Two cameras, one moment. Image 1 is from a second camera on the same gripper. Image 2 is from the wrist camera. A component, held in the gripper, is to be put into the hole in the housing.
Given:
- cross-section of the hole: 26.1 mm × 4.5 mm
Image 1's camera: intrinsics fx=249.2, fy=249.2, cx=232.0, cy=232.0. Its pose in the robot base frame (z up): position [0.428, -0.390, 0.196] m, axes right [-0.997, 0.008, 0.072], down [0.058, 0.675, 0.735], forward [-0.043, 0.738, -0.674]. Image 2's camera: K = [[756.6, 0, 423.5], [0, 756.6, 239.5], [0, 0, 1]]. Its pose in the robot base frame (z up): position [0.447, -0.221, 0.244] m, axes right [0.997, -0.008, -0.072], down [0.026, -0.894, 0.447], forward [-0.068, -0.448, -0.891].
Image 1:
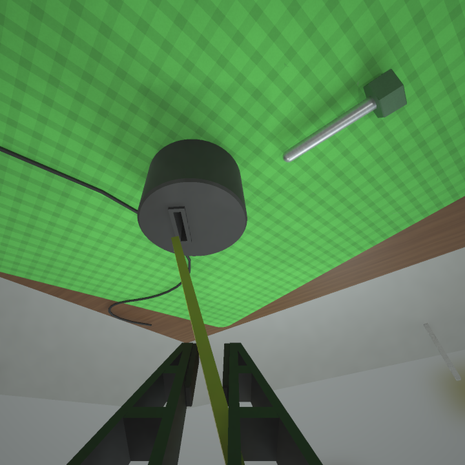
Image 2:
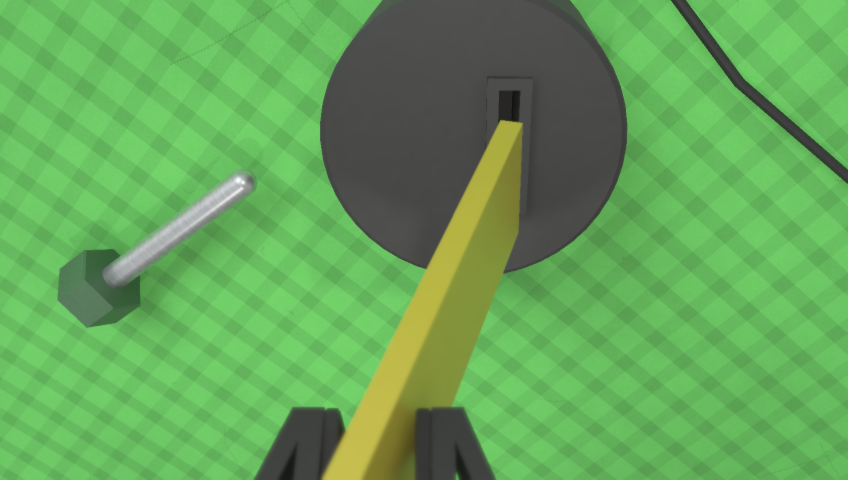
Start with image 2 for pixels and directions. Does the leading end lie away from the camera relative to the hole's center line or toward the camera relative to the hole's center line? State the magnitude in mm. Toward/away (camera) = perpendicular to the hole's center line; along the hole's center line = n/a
toward, 1 mm
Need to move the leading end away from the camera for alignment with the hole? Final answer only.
yes
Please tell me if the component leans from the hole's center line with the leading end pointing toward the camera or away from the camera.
toward
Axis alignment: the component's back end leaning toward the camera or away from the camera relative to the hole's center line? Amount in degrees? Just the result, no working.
away, 12.1°
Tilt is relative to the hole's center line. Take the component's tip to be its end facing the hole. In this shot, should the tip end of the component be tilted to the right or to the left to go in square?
It should be tilted to the left.
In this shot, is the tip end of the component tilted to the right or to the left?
It's tilted to the right.
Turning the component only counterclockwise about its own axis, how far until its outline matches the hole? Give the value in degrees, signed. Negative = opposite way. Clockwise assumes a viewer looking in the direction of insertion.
0.7
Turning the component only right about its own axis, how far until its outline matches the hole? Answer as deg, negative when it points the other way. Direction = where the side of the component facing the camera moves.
-0.7
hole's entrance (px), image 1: [180, 227]
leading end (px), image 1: [178, 254]
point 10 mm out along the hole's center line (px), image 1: [179, 239]
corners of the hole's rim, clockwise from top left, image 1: [173, 212], [180, 211], [187, 240], [180, 241]
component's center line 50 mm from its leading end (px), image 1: [197, 326]
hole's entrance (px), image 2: [507, 149]
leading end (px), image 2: [510, 178]
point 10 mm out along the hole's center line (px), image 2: [508, 165]
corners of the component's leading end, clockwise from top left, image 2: [500, 119], [522, 122], [518, 232], [499, 228]
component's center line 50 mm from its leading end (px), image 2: [427, 371]
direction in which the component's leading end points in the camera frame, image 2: [0.32, -0.62, 0.71]
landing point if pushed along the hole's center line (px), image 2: [507, 143]
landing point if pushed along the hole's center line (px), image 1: [181, 229]
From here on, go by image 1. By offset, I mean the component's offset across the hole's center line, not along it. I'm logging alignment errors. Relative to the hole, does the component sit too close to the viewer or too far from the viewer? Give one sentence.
It sits too far from the viewer.
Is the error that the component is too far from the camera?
Yes
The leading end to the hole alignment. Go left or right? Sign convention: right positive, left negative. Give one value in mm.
0
